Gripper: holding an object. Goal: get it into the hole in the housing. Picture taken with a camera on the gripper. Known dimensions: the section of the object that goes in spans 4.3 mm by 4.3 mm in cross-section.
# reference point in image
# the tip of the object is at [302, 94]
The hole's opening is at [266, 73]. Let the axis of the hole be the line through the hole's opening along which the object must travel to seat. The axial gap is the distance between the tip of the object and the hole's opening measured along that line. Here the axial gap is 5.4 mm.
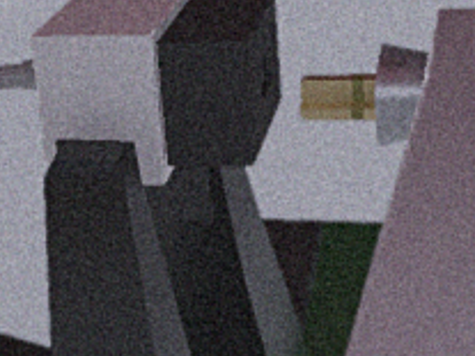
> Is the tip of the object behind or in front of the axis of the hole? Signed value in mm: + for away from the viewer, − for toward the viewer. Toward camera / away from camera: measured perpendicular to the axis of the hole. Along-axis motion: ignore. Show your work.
Tip at [302, 94], hole at [266, 73]
Gap along the axis ≈ 5.4 mm
Pushed straight in, it lands at [255, 94]
Its miss has a component of 9.2 px toward the viewer
Scale that way ≈ 1.89 px/mm
Offset = 9.2 / 1.89 = 4.9 mm
So: -4.9
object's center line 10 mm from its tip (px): [387, 93]
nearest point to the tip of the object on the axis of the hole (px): [310, 72]
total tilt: 0 deg
